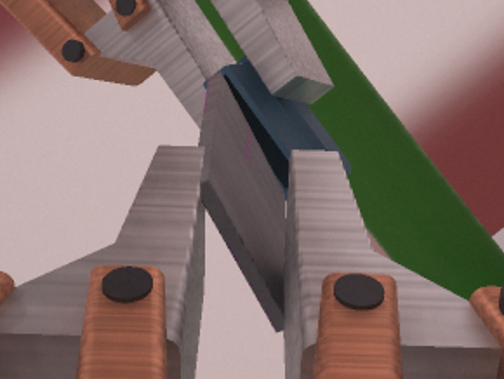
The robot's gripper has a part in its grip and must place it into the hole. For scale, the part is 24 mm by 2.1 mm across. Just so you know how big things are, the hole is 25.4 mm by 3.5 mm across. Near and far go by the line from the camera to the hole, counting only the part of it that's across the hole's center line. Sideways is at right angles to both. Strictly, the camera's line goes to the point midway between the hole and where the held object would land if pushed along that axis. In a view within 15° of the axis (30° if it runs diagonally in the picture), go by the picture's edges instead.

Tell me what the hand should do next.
Swing the part's back end 25° up in the image and 5° away from the camera, pivoting on its leading end. Turn it 16° counterclockwise, as seen from its back end. Move the part 0.8 mm down in the image and 3.1 mm away from the camera. Then guide it straight in.
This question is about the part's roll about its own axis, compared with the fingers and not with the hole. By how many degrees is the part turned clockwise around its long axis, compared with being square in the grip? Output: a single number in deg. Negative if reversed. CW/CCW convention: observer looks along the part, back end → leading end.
-27
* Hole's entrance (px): (259, 137)
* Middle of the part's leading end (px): (248, 137)
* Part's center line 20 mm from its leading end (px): (245, 206)
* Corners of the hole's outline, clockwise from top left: (210, 85), (225, 73), (310, 190), (294, 201)
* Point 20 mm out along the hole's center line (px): (223, 155)
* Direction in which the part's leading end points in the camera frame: [0.00, -0.38, 0.93]
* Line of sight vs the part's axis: 28°
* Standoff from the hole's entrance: 14.8 mm
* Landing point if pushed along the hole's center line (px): (272, 125)
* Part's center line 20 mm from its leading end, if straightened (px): (204, 157)
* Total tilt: 25°
